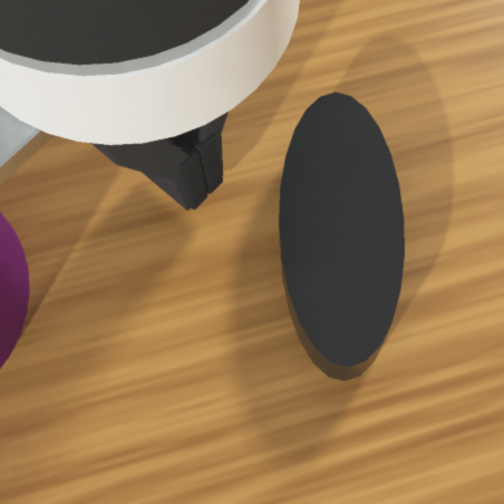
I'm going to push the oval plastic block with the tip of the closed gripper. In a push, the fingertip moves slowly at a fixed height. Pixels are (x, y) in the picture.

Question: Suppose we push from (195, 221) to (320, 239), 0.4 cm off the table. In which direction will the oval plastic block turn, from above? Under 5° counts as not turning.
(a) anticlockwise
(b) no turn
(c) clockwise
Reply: b
